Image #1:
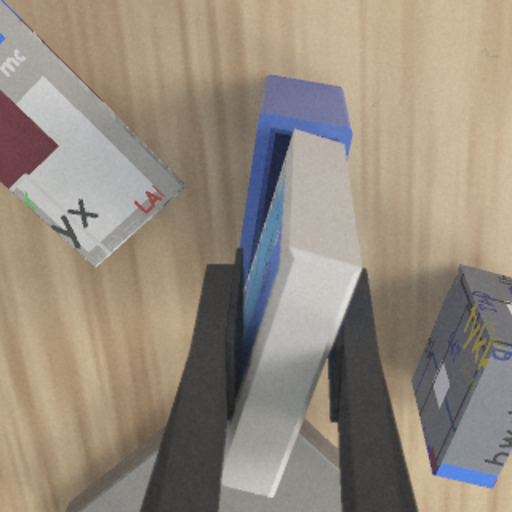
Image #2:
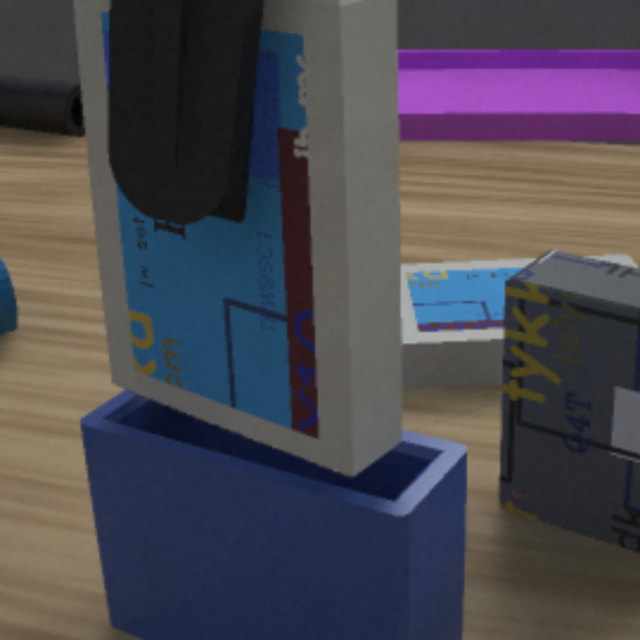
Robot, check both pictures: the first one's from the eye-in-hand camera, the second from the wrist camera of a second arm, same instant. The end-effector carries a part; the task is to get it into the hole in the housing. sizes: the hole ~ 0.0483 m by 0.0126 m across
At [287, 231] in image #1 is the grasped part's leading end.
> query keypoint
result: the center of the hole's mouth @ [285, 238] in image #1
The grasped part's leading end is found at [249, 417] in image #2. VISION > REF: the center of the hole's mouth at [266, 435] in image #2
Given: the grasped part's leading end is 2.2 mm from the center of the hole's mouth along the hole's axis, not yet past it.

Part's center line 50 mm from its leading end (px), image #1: [282, 340]
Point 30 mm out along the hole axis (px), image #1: [283, 296]
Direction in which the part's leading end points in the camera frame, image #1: [0.01, -0.49, 0.87]
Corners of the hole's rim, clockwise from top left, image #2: [113, 416], [162, 383], [432, 452], [391, 495]
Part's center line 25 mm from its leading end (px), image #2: [238, 261]
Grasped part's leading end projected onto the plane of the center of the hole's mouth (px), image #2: [250, 430]
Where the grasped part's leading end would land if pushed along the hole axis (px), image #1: [288, 227]
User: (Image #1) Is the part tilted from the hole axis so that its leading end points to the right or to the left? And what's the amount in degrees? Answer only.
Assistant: 0°
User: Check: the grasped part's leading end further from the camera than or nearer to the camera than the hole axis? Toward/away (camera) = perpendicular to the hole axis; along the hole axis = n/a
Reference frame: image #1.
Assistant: Nearer
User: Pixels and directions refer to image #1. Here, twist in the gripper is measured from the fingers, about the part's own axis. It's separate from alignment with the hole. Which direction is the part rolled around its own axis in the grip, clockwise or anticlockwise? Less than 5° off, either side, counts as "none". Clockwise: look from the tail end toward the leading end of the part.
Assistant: Clockwise
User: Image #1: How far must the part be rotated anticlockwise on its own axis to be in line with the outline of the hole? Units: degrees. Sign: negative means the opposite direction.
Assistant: 8
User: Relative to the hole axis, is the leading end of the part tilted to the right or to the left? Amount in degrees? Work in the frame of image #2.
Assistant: 0°
